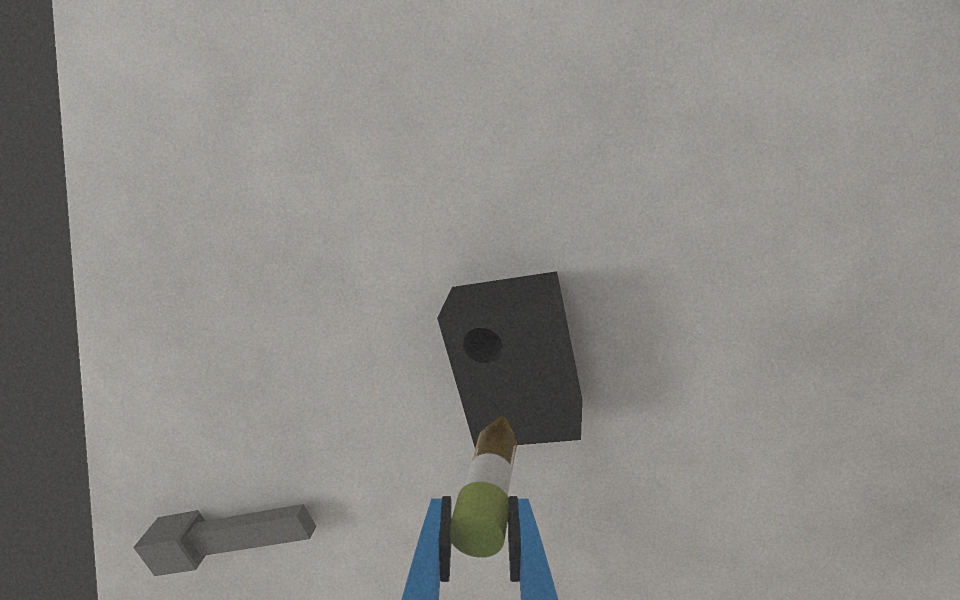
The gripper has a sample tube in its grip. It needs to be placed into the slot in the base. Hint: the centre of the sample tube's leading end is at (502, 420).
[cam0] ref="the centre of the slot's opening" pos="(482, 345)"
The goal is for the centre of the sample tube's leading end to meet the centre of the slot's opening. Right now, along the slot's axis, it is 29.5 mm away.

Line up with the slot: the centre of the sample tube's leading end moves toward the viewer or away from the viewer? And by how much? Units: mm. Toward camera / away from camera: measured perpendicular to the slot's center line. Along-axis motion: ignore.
Toward, 4.2 mm

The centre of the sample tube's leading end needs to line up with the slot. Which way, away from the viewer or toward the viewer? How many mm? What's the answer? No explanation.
Toward, 4.2 mm

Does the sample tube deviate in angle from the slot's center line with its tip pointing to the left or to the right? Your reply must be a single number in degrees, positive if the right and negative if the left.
0

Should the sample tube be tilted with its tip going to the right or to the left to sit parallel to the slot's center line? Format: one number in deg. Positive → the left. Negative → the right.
0

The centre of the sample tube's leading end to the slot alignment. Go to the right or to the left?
Left

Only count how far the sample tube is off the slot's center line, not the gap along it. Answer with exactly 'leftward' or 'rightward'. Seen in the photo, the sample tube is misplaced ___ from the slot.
rightward

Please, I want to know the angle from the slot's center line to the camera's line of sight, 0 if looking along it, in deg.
32 degrees

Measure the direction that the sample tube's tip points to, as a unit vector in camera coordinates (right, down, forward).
[0.17, -0.44, 0.88]

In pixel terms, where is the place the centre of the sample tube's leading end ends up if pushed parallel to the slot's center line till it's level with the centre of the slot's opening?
(514, 365)

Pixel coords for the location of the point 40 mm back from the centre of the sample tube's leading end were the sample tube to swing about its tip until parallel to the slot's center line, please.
(479, 524)
